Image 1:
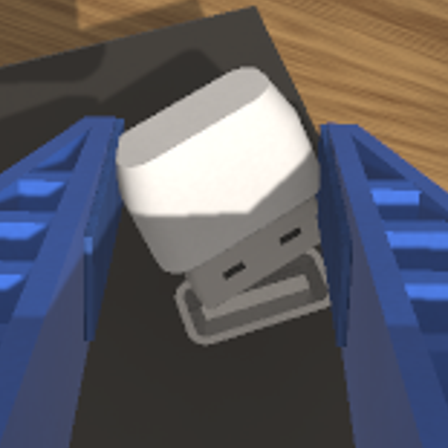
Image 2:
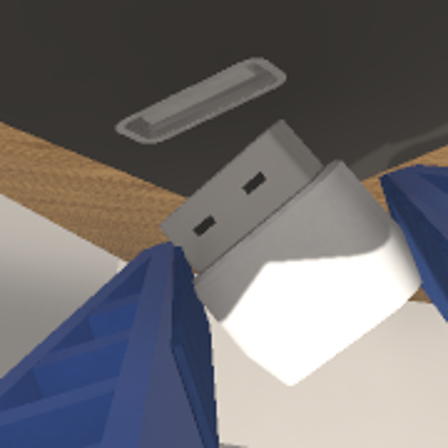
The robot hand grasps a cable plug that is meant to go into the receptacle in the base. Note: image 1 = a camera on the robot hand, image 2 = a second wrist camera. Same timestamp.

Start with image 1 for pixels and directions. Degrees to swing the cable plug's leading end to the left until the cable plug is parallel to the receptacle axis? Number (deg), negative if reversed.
+27
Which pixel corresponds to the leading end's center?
(261, 260)
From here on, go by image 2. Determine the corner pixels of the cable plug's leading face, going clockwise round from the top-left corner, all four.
(154, 228), (266, 130), (284, 116), (177, 209)
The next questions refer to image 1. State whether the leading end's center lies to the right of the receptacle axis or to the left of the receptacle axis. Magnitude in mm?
0.0 mm
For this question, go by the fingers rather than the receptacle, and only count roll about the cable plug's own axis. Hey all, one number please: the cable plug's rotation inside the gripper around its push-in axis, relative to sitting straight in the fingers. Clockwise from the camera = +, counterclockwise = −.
-24°
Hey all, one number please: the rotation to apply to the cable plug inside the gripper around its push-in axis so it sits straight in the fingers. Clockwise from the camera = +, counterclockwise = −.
24°
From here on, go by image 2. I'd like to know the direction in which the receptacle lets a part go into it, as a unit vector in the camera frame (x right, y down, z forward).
[-0.23, -0.85, 0.47]
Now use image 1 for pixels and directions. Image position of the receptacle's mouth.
(256, 294)
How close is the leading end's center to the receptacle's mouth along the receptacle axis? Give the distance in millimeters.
9.8 mm
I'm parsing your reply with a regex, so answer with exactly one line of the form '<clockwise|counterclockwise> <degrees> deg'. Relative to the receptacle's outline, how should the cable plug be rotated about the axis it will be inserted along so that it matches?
clockwise 7 deg
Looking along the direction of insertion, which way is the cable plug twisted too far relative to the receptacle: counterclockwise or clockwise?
counterclockwise
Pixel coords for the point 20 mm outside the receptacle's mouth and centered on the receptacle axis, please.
(266, 221)
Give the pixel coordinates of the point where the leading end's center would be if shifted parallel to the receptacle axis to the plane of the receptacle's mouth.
(256, 294)
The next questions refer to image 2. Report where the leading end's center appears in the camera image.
(219, 172)
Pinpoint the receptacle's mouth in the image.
(200, 103)
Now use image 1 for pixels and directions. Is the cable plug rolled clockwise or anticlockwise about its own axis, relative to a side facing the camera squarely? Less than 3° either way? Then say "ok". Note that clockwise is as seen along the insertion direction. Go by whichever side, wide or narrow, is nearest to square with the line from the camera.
Anticlockwise
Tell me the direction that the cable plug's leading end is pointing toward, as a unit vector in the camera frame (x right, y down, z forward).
[0.36, 0.81, 0.46]
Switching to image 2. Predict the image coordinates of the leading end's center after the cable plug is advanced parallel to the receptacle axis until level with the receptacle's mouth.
(200, 103)
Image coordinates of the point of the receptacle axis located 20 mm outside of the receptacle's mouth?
(239, 249)
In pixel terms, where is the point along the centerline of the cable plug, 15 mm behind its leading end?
(299, 265)
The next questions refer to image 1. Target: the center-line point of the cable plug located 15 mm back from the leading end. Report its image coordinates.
(219, 176)
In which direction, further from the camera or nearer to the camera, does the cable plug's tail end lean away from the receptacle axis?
Further
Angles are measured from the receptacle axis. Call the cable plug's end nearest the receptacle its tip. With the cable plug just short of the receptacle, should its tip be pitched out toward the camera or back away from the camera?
Back away from the camera
